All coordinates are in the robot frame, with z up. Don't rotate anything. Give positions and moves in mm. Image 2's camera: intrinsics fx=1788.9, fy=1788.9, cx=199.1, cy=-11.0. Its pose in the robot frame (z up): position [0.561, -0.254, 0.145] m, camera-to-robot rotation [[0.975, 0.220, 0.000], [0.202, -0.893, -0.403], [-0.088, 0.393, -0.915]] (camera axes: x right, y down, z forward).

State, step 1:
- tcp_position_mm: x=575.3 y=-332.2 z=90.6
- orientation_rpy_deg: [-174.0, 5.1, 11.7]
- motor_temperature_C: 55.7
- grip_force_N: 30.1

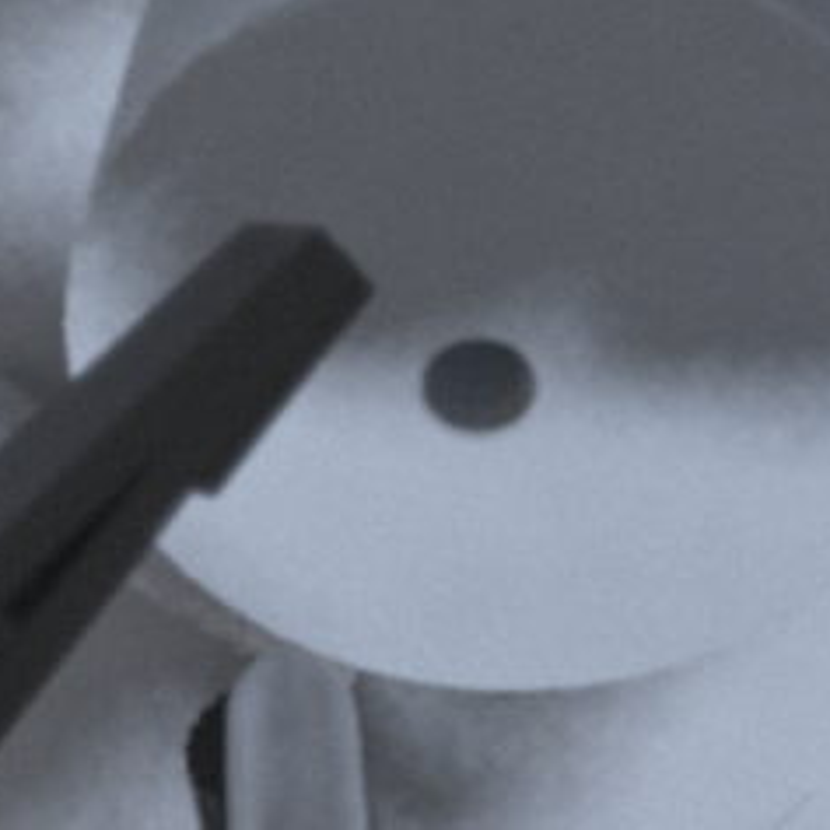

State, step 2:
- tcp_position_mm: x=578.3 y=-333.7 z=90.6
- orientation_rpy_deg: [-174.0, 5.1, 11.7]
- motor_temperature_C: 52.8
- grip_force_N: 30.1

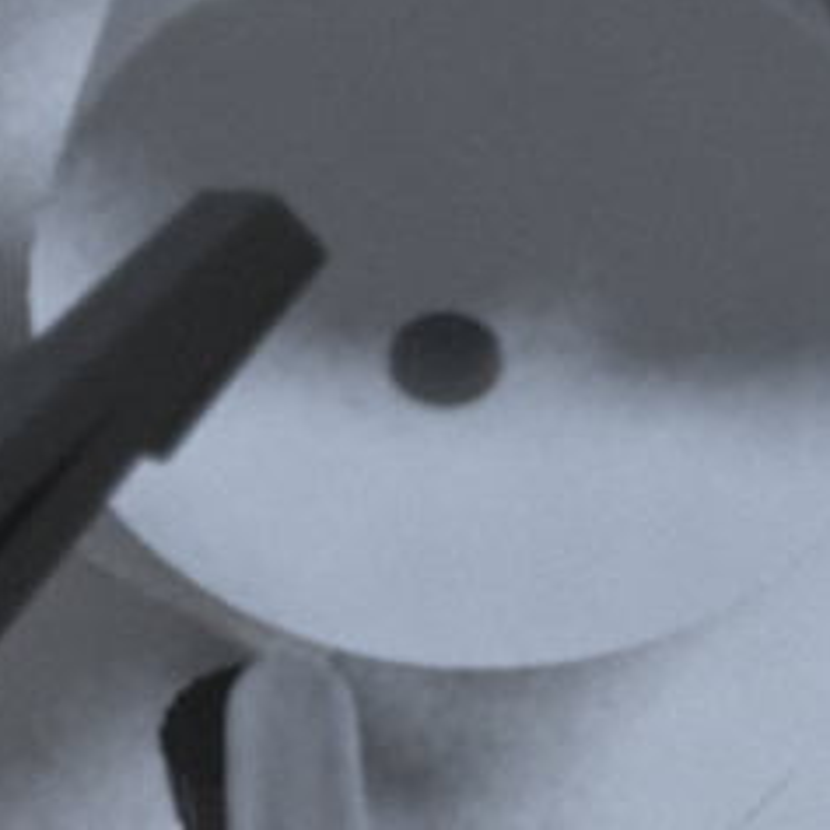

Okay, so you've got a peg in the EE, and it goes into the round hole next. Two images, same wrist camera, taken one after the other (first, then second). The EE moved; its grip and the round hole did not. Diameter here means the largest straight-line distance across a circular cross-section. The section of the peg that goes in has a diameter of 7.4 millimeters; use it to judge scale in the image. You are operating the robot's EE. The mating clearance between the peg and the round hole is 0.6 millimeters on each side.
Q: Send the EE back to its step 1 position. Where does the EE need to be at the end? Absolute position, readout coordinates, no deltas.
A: x=575.3 y=-332.2 z=90.6
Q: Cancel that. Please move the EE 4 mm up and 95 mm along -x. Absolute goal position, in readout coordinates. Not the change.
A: x=483.3 y=-333.7 z=94.6
